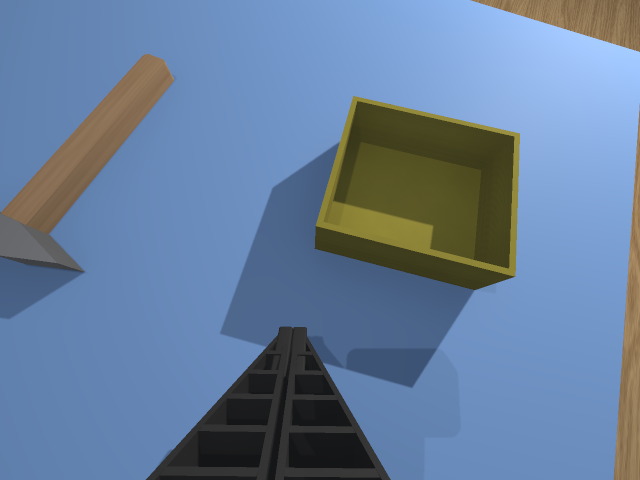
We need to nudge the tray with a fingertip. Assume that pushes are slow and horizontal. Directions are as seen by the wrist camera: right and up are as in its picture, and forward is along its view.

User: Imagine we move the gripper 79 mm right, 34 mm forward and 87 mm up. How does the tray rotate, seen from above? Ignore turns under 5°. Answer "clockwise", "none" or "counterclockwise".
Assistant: none
